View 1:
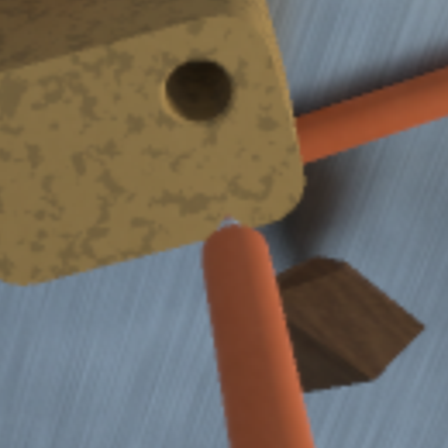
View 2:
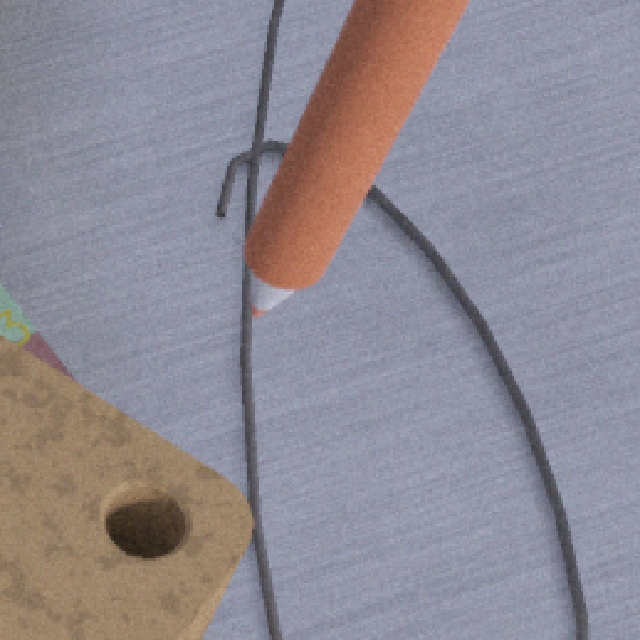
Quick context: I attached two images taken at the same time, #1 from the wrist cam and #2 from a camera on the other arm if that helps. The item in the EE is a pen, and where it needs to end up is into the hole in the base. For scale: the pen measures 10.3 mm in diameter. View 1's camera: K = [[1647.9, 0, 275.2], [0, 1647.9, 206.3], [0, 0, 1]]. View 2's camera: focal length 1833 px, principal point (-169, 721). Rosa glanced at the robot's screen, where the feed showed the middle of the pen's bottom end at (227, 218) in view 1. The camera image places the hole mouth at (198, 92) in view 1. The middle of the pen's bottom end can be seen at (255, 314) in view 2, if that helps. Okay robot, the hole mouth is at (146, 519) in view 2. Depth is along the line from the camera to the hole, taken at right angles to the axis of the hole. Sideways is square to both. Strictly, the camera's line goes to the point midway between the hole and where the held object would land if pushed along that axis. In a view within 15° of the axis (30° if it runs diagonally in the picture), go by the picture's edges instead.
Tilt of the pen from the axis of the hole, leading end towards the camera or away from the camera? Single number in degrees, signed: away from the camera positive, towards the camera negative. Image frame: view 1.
1

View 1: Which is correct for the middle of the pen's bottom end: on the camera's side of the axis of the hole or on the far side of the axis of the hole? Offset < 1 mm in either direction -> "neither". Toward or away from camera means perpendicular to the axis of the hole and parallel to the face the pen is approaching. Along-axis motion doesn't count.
camera's side

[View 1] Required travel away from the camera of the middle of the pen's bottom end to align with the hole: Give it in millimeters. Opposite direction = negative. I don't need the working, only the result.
2.0

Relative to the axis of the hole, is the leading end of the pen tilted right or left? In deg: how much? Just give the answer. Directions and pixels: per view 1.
3° left
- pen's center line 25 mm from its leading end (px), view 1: (242, 294)
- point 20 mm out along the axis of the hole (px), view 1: (201, 137)
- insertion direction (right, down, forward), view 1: [-0.07, -0.46, 0.89]
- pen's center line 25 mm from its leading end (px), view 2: (318, 188)
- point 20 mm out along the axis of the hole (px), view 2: (171, 451)
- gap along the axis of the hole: 55.0 mm
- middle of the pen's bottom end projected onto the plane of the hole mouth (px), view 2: (170, 526)
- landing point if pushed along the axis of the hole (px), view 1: (215, 81)
